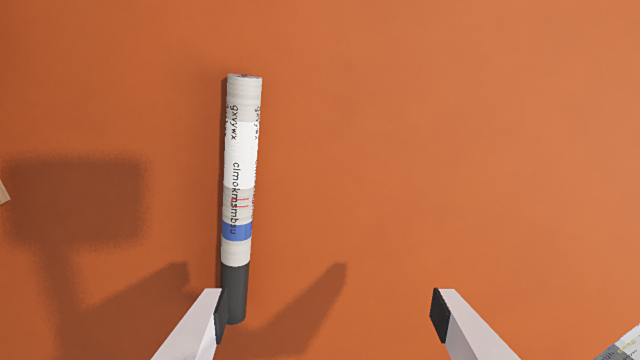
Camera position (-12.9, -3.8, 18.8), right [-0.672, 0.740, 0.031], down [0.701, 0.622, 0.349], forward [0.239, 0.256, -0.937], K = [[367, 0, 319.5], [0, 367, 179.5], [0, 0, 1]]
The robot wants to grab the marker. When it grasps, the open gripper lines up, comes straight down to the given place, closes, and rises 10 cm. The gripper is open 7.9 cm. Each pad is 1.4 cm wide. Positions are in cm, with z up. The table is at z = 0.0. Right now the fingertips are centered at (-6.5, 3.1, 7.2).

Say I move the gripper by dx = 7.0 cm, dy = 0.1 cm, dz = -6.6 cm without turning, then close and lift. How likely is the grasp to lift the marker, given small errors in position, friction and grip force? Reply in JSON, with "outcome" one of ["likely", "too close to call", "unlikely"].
{"outcome": "likely"}

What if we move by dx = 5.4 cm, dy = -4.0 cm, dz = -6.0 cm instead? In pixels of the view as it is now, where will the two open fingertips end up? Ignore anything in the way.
(131, 250) and (277, 251)

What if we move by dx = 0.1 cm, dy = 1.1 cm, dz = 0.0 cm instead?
(247, 318) and (446, 318)

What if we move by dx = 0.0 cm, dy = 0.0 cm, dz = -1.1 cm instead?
(232, 284) and (423, 285)

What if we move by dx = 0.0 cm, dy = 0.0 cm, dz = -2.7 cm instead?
(239, 262) and (412, 263)

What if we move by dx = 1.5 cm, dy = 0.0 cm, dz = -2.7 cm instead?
(219, 283) and (389, 283)

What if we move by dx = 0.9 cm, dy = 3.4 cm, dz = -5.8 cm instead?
(287, 276) and (426, 276)
